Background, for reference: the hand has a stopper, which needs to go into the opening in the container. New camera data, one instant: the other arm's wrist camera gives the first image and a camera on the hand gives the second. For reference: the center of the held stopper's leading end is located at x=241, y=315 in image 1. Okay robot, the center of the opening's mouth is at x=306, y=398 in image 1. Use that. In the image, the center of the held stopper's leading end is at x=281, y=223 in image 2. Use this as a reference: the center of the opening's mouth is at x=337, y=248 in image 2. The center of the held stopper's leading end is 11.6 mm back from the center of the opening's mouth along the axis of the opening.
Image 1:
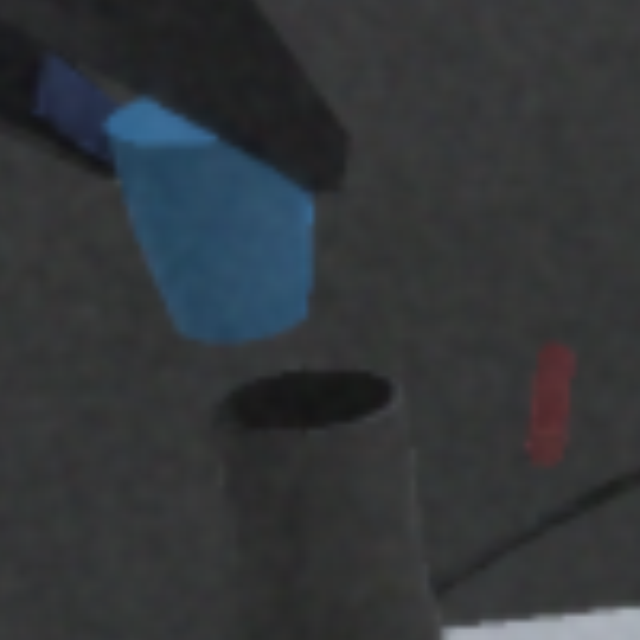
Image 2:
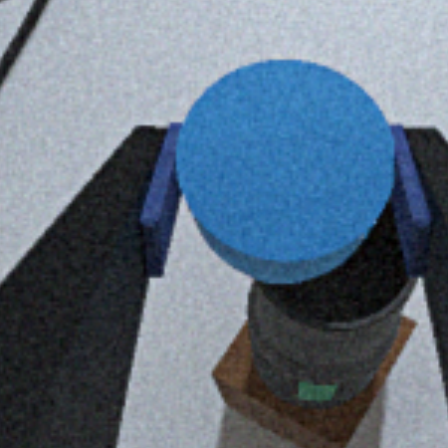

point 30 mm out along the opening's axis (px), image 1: x=276, y=190
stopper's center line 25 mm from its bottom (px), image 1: x=209, y=141
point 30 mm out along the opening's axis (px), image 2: x=351, y=175
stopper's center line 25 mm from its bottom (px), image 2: x=285, y=165
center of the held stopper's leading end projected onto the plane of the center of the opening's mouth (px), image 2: x=280, y=247
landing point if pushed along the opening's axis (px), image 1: x=254, y=391
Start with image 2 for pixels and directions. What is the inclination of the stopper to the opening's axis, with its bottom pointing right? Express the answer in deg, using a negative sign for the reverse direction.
-1.5
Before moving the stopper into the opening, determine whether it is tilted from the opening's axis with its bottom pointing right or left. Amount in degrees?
left, 1.5°
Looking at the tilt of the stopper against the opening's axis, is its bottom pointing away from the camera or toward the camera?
away
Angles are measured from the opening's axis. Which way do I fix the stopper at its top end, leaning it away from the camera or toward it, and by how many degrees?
Away from the camera, 3.7°
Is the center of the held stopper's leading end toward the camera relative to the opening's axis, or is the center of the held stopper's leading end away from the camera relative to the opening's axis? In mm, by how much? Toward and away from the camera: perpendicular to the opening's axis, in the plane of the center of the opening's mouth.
toward, 1.0 mm
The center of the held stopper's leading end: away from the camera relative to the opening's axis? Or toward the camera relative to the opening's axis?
toward
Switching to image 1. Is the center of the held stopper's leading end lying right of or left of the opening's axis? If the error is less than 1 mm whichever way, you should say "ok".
left
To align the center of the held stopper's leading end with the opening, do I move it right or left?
right
